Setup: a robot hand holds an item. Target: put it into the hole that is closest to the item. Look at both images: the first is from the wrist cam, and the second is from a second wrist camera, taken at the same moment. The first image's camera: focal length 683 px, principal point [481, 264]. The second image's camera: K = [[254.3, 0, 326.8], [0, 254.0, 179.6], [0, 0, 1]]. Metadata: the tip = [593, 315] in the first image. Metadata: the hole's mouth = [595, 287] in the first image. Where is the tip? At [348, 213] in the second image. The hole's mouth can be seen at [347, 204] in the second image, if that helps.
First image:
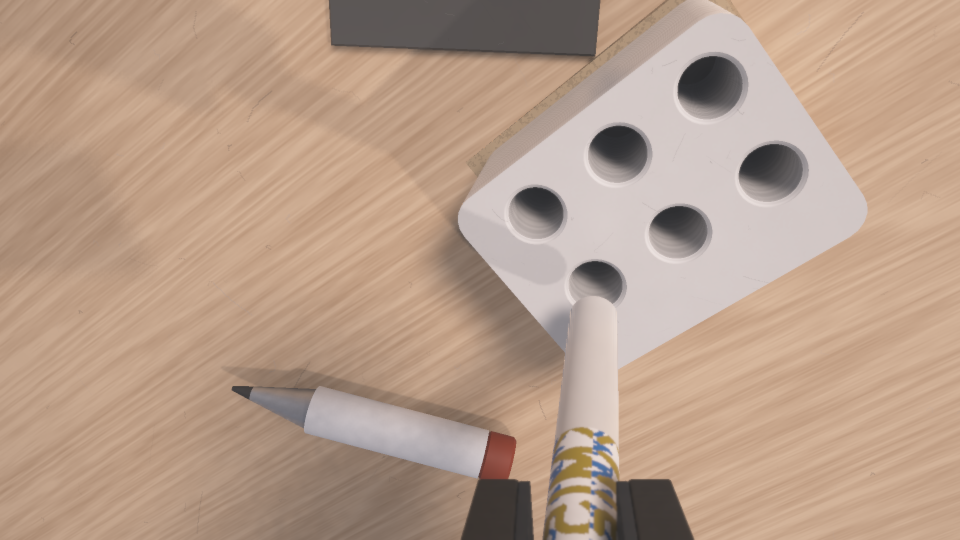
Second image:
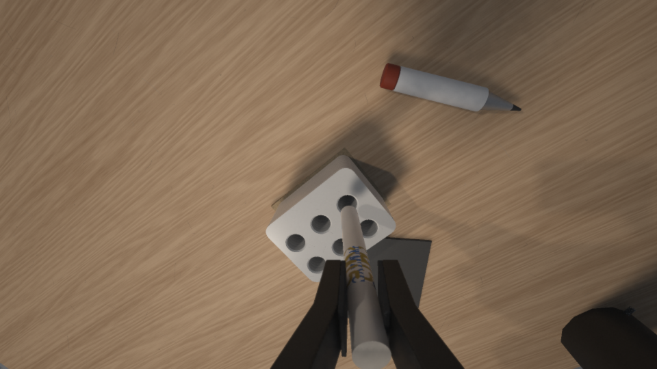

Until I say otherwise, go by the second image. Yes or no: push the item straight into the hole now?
Yes. It's lined up and straight, so guide it straight in.
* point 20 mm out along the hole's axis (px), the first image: [593, 326]
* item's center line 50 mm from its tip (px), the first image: [585, 455]
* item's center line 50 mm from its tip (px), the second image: [355, 256]
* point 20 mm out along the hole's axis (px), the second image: [349, 216]
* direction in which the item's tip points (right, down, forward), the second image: [0.02, -0.29, 0.96]
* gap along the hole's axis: 1.48 cm
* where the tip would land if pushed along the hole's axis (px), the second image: [347, 204]
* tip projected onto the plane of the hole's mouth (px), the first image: [594, 287]
